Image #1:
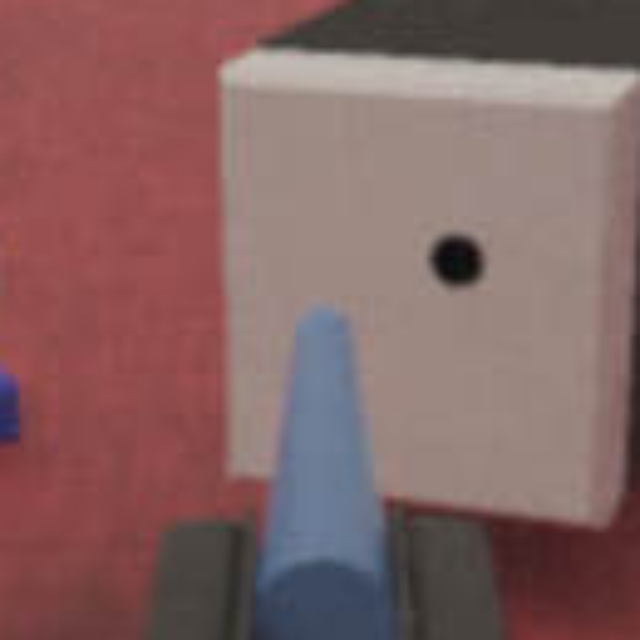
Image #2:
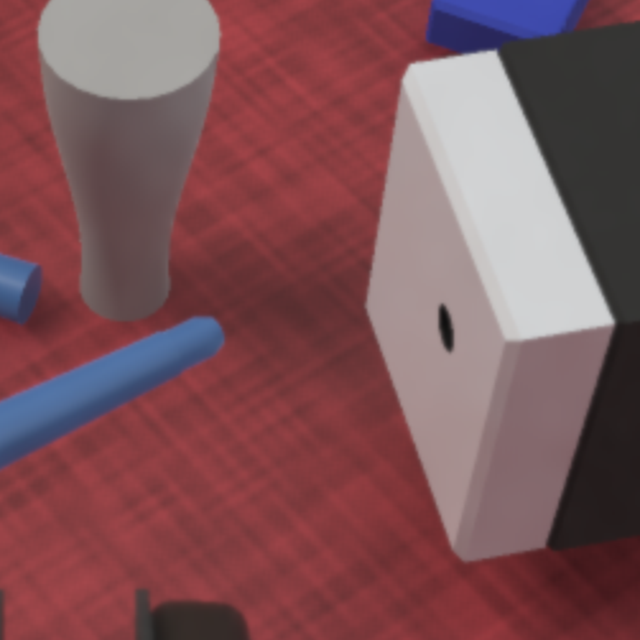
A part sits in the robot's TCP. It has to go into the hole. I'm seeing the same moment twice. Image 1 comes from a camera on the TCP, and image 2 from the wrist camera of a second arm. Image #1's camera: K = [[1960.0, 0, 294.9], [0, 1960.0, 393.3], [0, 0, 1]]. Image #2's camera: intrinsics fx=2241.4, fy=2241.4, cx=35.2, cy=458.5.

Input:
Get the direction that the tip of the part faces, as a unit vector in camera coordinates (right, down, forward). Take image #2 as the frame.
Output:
[0.86, -0.42, 0.29]
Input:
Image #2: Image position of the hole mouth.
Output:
(445, 328)
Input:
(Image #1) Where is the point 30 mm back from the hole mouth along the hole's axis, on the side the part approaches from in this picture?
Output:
(357, 361)
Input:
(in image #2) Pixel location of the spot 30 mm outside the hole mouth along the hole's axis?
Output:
(185, 373)
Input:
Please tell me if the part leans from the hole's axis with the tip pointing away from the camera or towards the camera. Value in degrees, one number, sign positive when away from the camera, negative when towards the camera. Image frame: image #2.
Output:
13
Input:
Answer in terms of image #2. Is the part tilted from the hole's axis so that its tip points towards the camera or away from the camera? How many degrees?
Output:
13 degrees away
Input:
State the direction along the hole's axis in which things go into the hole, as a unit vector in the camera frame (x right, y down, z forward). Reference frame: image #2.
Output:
[0.98, -0.17, 0.09]
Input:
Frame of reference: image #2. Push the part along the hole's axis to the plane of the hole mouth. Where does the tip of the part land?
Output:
(434, 293)
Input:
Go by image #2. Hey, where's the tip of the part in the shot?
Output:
(216, 331)
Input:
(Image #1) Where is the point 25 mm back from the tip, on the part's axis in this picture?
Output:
(324, 432)
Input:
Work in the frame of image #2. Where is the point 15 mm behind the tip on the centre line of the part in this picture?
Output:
(102, 386)
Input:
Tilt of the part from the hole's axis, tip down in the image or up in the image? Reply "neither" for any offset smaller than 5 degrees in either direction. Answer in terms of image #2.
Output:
up
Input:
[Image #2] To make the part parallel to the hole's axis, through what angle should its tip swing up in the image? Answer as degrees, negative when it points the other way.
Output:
-15
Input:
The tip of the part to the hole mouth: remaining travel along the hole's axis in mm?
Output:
25 mm
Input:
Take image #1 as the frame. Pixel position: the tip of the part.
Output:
(324, 330)
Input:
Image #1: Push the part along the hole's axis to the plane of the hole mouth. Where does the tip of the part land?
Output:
(412, 249)
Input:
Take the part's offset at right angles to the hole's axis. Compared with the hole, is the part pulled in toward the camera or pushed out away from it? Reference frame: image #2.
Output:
Pushed out
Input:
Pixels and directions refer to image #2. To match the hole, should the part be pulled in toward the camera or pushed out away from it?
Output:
Pulled in
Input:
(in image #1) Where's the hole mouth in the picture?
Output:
(457, 261)
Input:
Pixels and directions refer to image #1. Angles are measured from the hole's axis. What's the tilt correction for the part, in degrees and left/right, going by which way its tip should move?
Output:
19° right
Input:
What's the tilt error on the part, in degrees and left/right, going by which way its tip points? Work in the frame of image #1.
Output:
19° left
